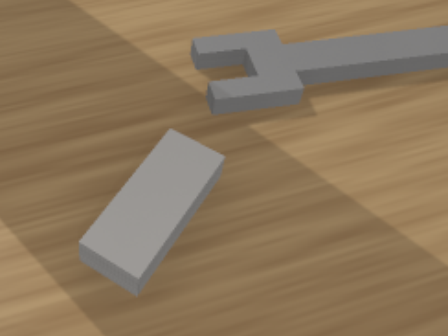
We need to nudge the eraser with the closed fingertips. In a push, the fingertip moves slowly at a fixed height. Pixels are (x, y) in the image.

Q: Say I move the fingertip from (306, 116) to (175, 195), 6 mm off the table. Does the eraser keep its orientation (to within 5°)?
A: Yes

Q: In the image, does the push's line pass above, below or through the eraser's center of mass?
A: Through it

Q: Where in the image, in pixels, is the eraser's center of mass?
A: (154, 206)

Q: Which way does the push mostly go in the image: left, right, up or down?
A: left
